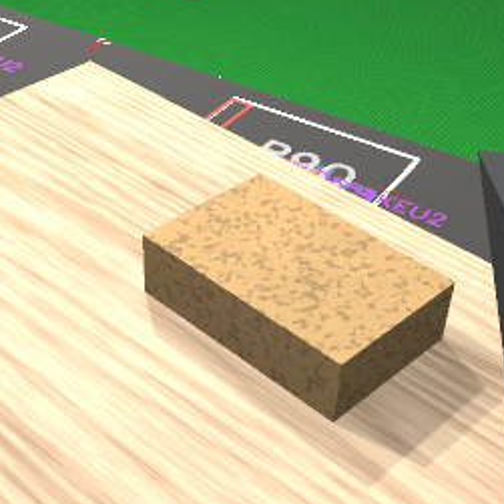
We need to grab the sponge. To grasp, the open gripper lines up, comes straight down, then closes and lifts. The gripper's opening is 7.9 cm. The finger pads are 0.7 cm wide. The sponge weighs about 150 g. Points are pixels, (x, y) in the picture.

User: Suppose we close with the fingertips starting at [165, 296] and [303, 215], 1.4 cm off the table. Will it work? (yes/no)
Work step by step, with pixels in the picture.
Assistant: Way in: clear.
The fingers overlap it by 1.4 cm from their tips.
Width at the pads: 6.4 cm
Once gripped, the pads press on it head-on.
Weight: about 150 g
Center of mass: [293, 286], 2.9 cm horizontally from the middle of where it's gripped
The pads can hold that.
Answer: yes
